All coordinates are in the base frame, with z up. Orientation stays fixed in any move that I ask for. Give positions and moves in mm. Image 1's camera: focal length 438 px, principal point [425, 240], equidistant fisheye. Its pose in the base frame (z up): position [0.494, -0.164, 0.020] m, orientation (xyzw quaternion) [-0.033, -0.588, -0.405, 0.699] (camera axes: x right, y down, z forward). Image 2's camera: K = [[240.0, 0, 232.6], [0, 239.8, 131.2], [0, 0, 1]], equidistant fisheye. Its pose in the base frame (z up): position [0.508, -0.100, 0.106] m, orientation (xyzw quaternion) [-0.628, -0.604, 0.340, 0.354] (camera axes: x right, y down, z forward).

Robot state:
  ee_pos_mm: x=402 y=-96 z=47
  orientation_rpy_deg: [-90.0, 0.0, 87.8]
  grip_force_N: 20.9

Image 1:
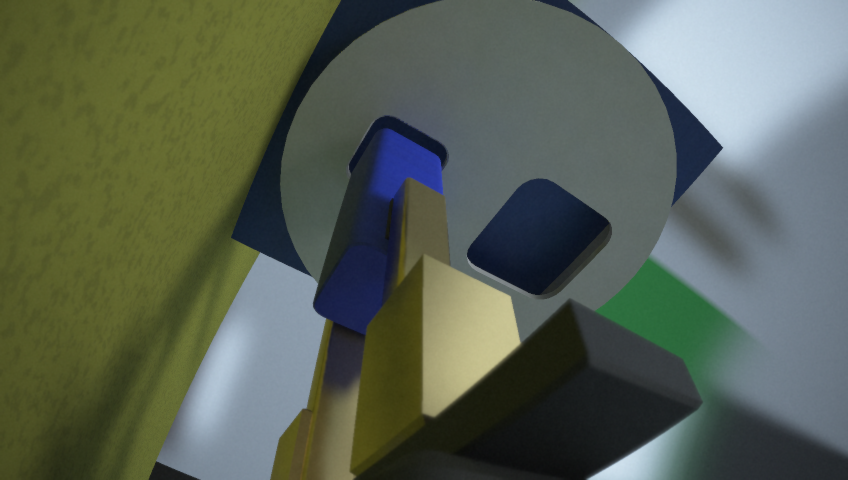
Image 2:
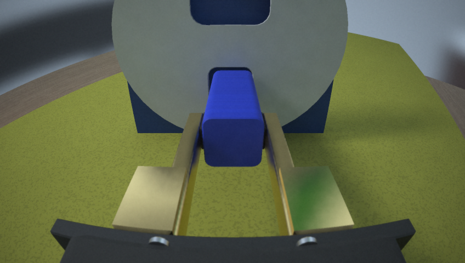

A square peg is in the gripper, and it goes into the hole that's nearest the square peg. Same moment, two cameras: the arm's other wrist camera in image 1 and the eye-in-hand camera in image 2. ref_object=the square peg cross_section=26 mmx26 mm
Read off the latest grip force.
20.9 N

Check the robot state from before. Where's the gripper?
x=402 y=-96 z=47

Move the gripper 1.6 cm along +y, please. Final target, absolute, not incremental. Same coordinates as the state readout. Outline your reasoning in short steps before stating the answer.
Now at x=402 y=-96 z=47
Move by x=0 y=16 z=0
x: 402 + 0 = 402
y: -96 + 16 = -80
z: 47 + 0 = 47
So: x=402 y=-80 z=47

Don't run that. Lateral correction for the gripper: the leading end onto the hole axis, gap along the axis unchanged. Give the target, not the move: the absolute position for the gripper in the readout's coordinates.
x=402 y=-98 z=47
